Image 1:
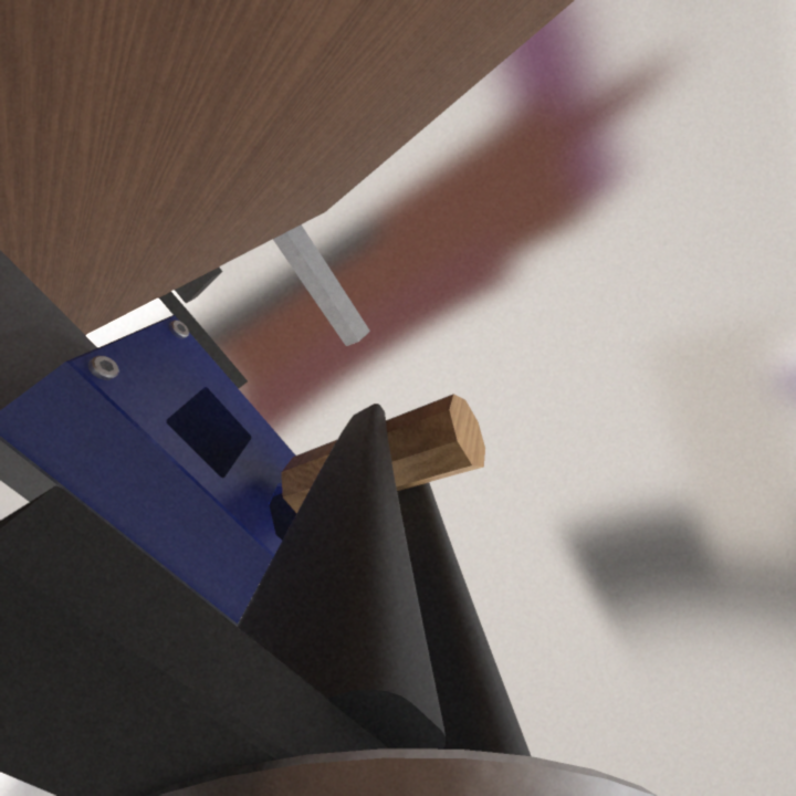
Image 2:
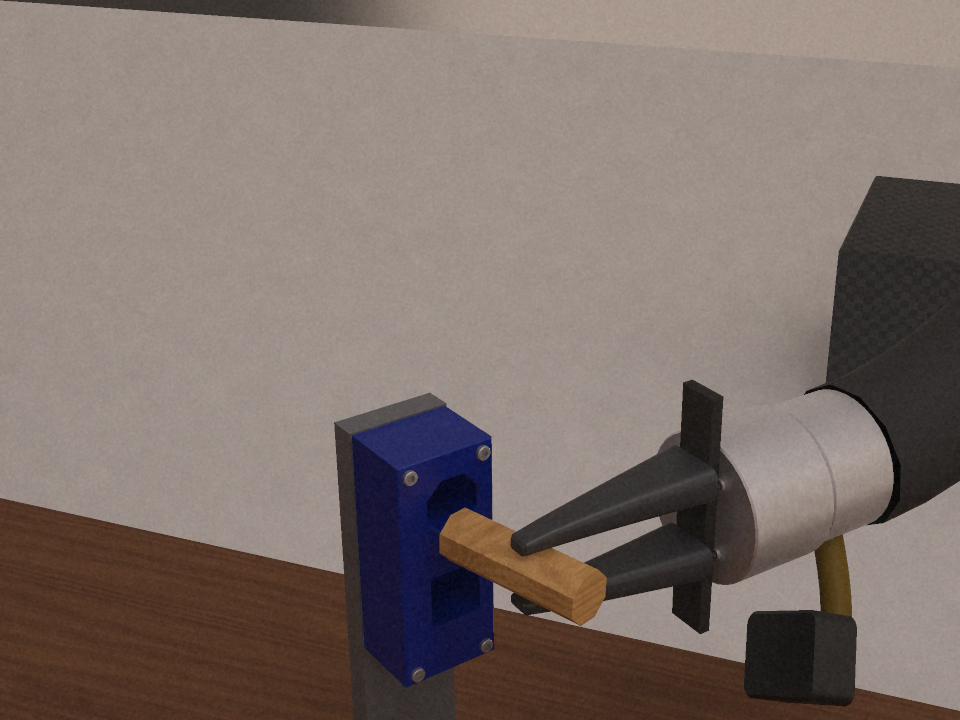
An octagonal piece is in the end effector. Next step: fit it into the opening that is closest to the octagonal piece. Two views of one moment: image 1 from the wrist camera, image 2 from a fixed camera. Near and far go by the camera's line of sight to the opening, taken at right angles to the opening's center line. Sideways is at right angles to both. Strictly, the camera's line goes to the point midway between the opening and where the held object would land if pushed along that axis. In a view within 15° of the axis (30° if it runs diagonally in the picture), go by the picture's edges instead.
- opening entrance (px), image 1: [296, 516]
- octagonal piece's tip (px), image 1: [304, 484]
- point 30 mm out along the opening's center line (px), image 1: [360, 486]
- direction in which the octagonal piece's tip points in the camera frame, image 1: [-0.82, 0.34, 0.46]
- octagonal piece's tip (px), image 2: [457, 533]
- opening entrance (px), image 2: [453, 504]
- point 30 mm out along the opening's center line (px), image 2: [494, 535]
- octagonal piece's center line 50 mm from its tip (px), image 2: [550, 579]
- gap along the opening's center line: 9.1 mm
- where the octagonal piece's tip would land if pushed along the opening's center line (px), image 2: [445, 524]
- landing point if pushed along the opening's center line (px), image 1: [286, 494]
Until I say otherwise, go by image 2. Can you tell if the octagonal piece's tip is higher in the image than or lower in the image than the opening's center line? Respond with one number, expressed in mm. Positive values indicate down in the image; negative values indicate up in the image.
8.8
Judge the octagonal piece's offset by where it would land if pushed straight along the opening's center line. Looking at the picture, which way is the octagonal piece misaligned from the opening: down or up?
Down
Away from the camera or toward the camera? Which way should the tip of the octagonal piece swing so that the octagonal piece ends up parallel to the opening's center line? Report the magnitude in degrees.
away, 10.2°
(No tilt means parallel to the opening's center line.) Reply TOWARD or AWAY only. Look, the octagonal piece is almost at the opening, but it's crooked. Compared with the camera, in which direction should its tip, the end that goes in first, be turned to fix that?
AWAY
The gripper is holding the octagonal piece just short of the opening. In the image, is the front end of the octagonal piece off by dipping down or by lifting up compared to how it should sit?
down
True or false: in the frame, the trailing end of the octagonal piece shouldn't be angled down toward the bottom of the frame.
False
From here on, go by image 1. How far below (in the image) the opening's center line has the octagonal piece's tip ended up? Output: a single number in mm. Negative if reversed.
-9.4
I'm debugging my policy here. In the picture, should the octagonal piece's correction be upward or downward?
Downward
